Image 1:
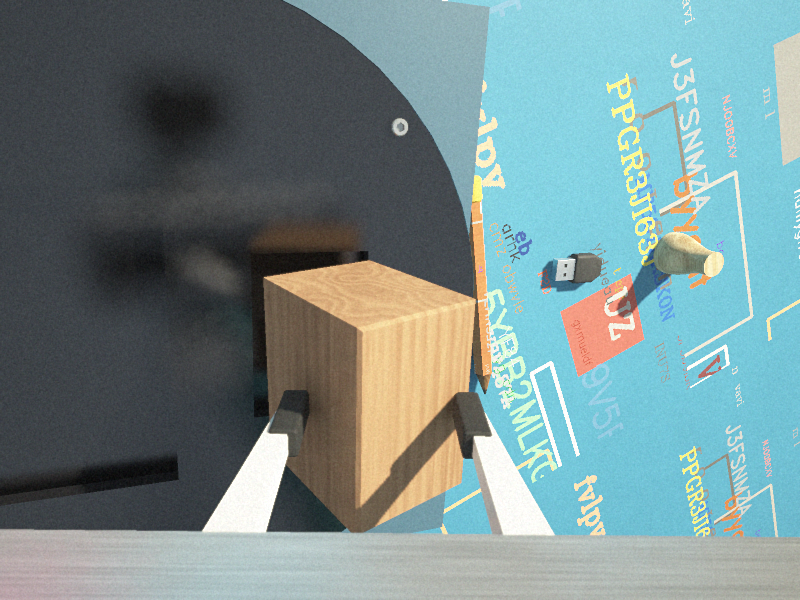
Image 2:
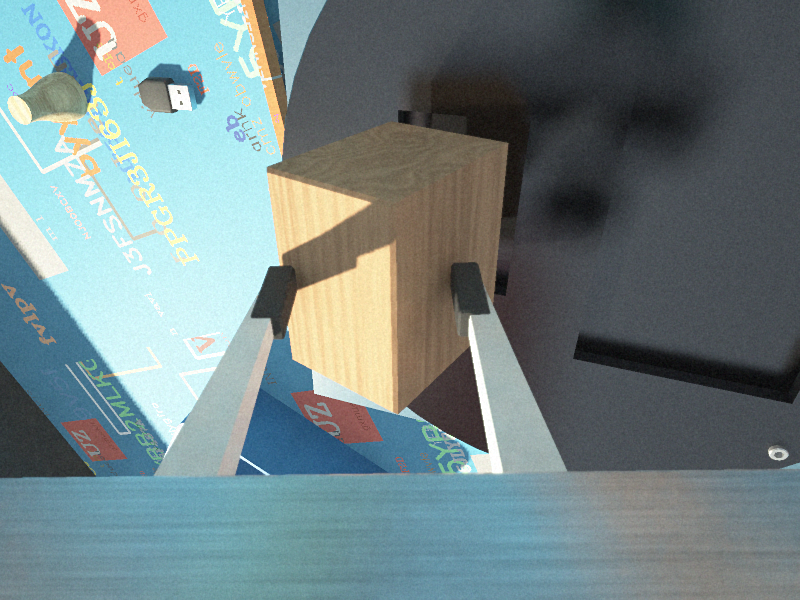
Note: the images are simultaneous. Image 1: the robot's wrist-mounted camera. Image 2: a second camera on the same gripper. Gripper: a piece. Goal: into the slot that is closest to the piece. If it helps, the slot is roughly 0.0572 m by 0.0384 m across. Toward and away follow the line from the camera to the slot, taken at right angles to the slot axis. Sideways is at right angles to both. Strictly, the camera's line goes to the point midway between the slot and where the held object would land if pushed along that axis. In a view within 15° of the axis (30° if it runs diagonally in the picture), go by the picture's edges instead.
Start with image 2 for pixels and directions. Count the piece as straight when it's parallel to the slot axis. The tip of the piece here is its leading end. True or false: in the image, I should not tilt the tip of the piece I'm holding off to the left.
False
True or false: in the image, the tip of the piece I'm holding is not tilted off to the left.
True
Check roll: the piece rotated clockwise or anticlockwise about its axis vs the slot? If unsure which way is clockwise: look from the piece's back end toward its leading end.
Anticlockwise
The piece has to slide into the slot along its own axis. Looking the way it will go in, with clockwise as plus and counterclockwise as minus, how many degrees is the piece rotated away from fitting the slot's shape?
-1.8°
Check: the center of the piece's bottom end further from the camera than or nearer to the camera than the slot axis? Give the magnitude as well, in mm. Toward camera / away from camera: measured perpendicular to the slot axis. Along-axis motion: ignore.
Nearer, 1 mm
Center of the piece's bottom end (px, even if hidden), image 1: [319, 352]
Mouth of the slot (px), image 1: [310, 335]
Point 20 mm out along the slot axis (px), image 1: [323, 358]
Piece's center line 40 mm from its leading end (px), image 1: [397, 403]
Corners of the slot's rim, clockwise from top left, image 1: [250, 253], [368, 251], [362, 405], [254, 417]
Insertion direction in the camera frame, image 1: [-0.32, -0.28, 0.90]
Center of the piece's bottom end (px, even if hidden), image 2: [444, 225]
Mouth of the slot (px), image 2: [455, 208]
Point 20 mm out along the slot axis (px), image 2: [439, 236]
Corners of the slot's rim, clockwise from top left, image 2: [398, 109], [530, 122], [505, 296], [395, 276]
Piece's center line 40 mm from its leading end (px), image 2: [355, 282]
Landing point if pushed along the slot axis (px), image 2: [455, 206]
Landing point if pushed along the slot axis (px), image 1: [310, 336]
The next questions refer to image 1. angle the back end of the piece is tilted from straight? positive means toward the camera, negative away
-8.9°
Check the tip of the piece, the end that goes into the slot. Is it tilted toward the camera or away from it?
Toward the camera
